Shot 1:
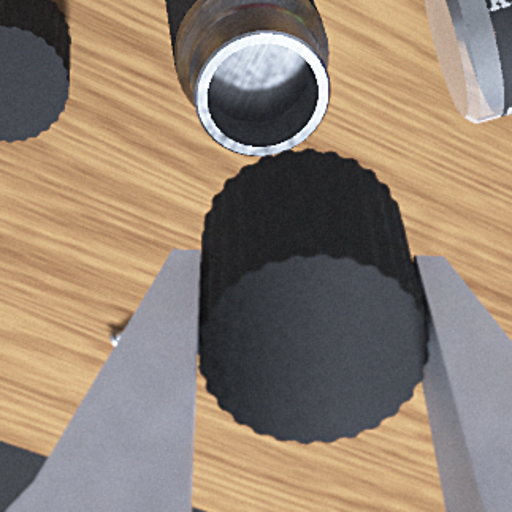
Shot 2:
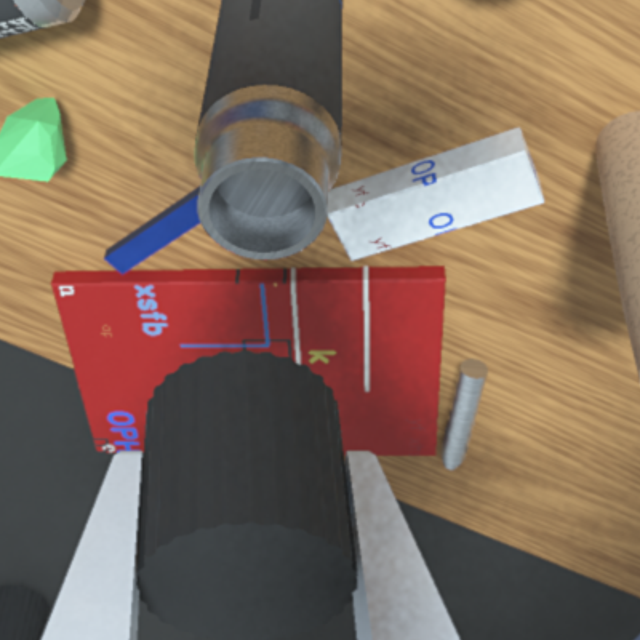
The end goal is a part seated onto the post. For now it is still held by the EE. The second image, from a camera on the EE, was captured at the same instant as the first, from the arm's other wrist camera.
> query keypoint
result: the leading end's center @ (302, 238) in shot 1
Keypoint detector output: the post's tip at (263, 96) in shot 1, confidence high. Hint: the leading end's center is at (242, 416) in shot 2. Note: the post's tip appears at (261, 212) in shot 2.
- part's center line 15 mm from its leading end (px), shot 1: (308, 302)
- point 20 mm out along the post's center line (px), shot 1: (279, 153)
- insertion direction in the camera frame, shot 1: [-0.08, -0.54, 0.84]
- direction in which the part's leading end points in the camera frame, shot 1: [0.02, -0.53, 0.85]
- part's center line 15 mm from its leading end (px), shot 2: (244, 510)
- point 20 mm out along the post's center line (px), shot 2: (253, 295)
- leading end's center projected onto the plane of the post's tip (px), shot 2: (261, 211)
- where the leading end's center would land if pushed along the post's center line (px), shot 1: (262, 97)
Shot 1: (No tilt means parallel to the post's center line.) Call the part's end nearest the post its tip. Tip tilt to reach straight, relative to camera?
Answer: 2° toward the camera.
